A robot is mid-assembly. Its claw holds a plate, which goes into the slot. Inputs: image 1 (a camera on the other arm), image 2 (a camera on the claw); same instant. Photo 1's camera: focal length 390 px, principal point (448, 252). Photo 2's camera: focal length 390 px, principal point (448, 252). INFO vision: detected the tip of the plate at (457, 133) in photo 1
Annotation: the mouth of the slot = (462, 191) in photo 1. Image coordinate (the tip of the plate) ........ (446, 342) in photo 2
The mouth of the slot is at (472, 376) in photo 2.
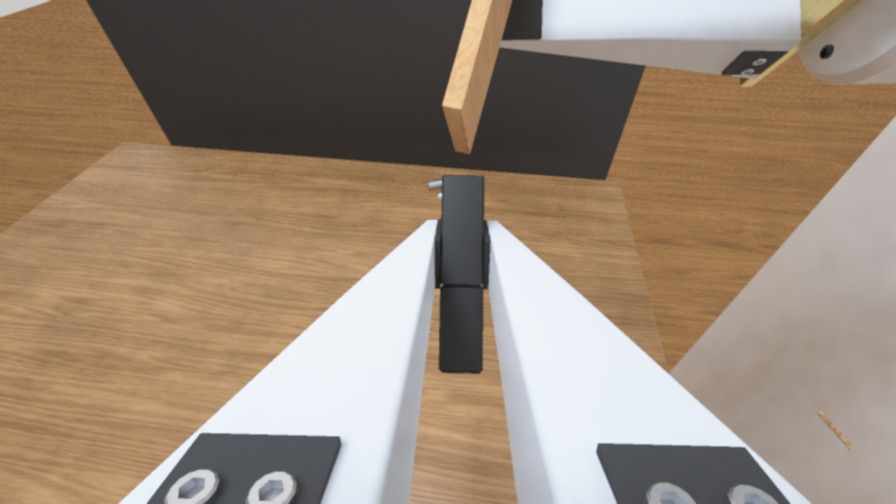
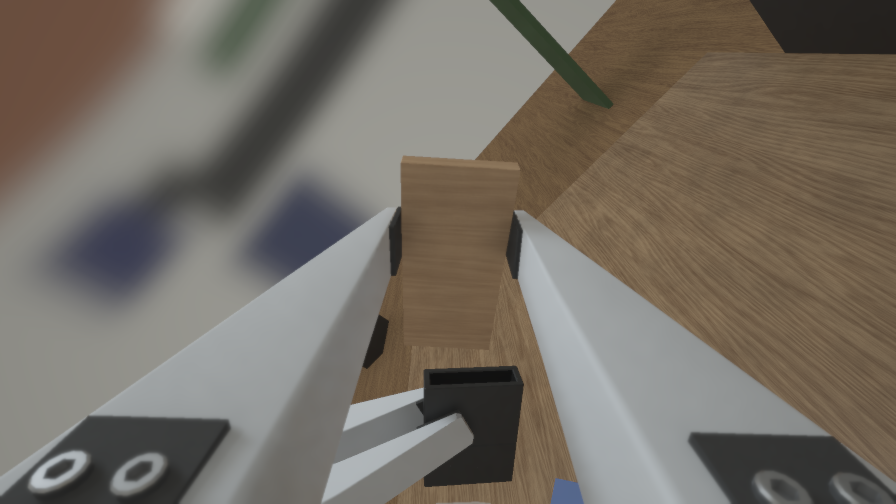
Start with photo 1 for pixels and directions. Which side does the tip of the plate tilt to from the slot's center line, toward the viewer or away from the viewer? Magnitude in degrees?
0°

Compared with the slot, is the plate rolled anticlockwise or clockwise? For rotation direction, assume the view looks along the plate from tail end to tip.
clockwise

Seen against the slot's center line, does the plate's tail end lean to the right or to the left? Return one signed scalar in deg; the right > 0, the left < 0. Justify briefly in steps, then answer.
Tip at (457, 133)
50 mm back along its center line: (492, 8)
If it were straight, that would be at (459, 4)
The difference has a component of 33.0 px to the right
At about 2.66 px/mm, that's 33.0 / 2.66 = 12.4 mm
Its tail end leans asin(12.4 / 50) = 14° that way, so its tip points to the left
Answer: 14

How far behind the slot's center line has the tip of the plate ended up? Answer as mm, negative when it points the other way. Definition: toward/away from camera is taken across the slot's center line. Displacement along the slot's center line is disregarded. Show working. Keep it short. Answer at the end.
Photo 1: tip at (457, 133), slot at (462, 191)
Photo 2: tip at (446, 342), slot at (472, 376)
Let g be the gap along the axis, d the offset away from photo 1's camera, and s the offset to the right in photo 1
s ≈ -2.1 mm
In photo 1 it looks 21.0 mm out along the axis: 0.97 g - 0.23 d = 21.0
In photo 2 it looks -13.1 mm across the axis (right is positive): 0.98 d + 0.19 s = -13.1
Solving: g = 18.6 mm, d = -13.0 mm
Answer: -13.0

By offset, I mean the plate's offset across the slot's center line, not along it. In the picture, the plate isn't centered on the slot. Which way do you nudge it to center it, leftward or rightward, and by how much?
Rightward, 2.1 mm

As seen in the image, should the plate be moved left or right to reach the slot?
Right
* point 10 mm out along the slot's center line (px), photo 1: (462, 166)
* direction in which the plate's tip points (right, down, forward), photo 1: [-0.26, 0.96, -0.08]
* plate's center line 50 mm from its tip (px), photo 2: (453, 256)
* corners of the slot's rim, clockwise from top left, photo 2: (429, 372), (512, 369), (516, 380), (430, 384)
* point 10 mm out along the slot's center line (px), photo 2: (473, 359)
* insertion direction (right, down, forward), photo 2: [-0.03, 0.93, 0.38]
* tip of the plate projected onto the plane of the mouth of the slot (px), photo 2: (445, 374)
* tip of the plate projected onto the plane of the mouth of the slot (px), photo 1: (457, 182)

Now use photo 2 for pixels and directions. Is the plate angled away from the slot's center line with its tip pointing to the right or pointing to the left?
left
